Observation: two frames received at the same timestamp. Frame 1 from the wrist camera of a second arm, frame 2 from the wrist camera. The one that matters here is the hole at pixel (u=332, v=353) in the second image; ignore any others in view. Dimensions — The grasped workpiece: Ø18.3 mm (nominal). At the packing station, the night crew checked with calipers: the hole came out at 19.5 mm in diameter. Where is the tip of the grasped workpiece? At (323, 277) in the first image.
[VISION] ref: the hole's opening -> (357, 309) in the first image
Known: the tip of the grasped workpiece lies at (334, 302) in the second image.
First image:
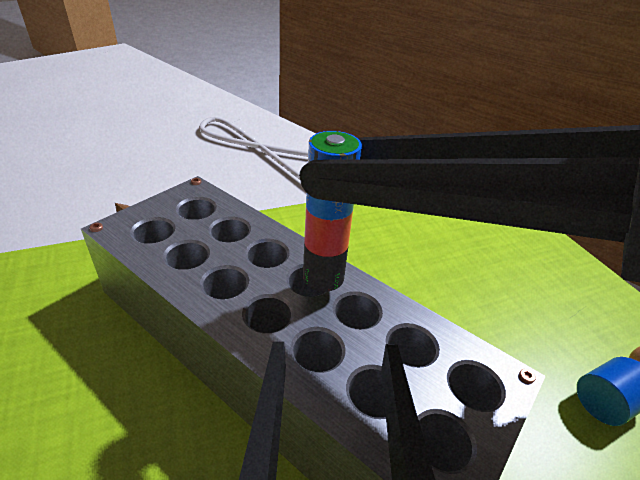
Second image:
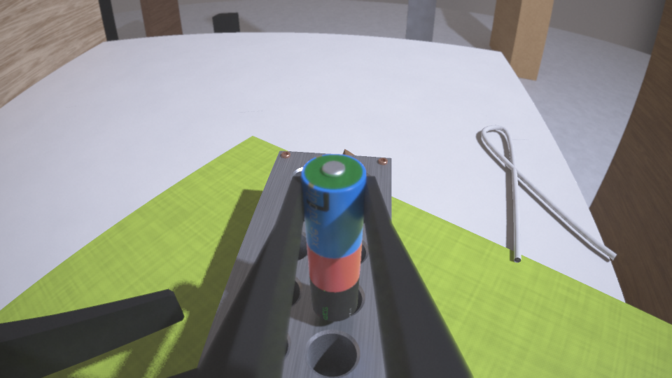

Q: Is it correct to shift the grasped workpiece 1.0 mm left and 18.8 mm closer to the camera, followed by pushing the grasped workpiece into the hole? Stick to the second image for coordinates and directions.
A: Yes. It's already straight, so go ahead.
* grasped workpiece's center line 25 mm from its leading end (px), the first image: (327, 232)
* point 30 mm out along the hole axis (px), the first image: (367, 258)
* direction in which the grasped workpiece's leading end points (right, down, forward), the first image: [-0.06, 0.77, 0.63]
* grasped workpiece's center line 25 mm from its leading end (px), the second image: (334, 263)
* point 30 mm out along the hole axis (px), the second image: (331, 313)
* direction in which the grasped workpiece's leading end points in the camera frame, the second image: [0.01, 0.78, 0.63]
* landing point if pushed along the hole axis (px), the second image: (334, 313)
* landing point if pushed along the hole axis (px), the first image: (322, 289)
